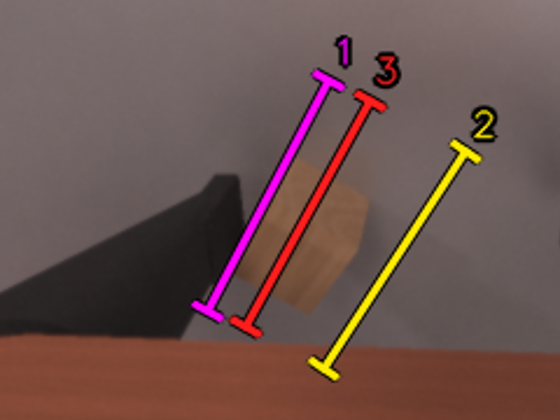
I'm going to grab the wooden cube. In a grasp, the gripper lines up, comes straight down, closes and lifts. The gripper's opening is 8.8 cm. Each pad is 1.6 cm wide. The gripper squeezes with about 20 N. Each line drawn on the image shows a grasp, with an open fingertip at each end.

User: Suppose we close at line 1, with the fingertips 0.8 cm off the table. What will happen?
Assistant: It's held firmly, and lifts cleanly.
